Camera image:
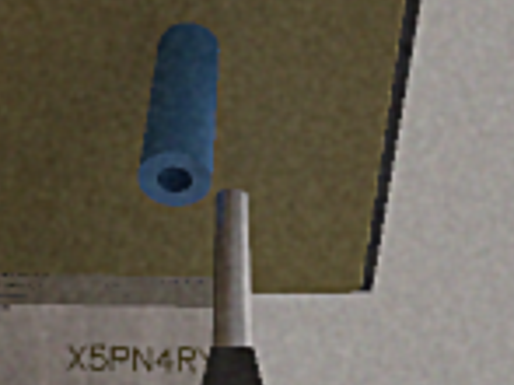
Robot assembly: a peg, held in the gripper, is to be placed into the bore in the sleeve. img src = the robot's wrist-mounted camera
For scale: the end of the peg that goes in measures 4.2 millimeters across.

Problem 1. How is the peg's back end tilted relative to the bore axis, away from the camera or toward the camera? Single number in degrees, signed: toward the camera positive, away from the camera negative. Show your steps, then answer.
If it were straight, the peg would be seen about 45° from end-on
It's seen about 49° from end-on
Its back end leans 49 - 45 = 4° away from the camera, so its leading end points toward the camera
So: -4

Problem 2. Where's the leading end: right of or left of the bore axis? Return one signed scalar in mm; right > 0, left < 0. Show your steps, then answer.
Leading end at (231, 199), bore at (174, 179)
Gap along the axis ≈ 2.0 mm
Pushed straight in, it lands at (231, 187)
Its miss has a component of 57.6 px right
Scale that way ≈ 7.94 px/mm
Offset = 57.6 / 7.94 = 7.3 mm
So: 7.3

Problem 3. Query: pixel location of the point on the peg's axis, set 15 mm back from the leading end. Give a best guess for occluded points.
(231, 300)

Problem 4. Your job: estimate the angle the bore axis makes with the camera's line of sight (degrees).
44

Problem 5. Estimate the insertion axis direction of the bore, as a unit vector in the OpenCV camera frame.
[0.02, -0.65, 0.76]

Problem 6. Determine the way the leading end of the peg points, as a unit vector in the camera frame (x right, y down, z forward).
[0.00, -0.71, 0.70]

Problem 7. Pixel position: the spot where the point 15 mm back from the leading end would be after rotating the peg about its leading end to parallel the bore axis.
(228, 294)

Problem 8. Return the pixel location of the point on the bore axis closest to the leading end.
(173, 191)
